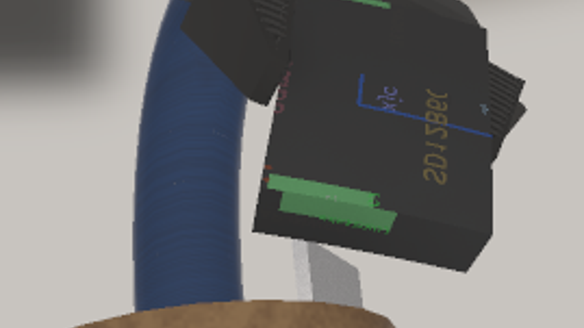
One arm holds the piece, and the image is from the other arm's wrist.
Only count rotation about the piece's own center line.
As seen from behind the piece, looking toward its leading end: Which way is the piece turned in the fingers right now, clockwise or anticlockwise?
clockwise
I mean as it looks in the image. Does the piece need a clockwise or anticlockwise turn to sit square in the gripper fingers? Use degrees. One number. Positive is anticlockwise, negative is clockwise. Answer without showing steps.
-17
